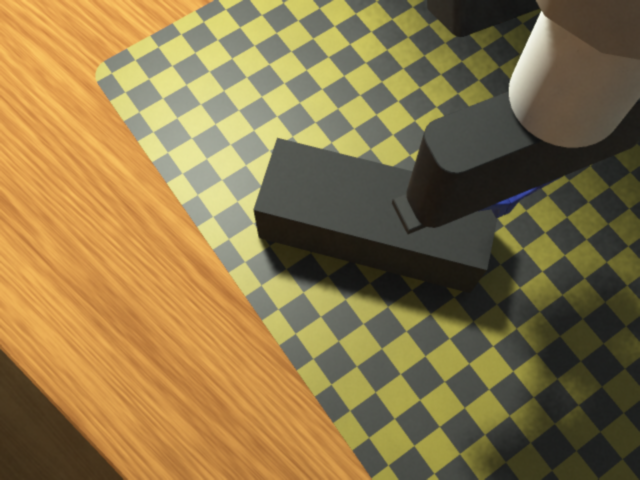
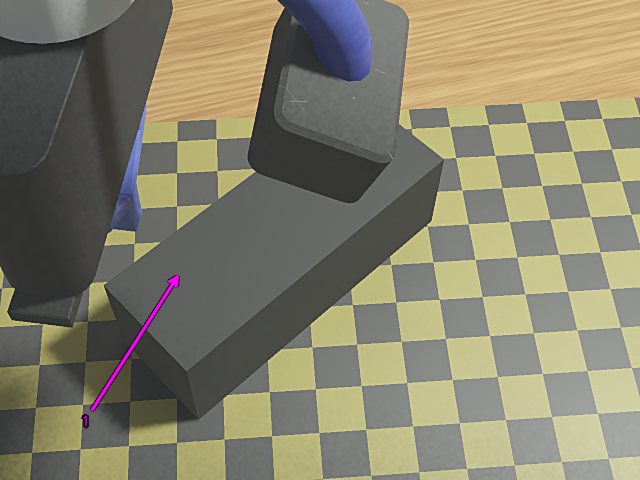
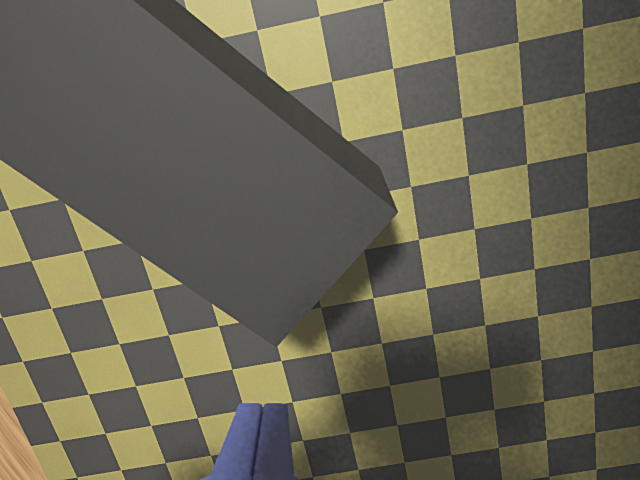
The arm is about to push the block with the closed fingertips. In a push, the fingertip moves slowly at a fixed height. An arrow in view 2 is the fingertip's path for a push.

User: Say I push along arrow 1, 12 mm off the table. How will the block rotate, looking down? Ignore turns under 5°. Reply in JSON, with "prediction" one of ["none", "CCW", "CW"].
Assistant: {"prediction": "CW"}
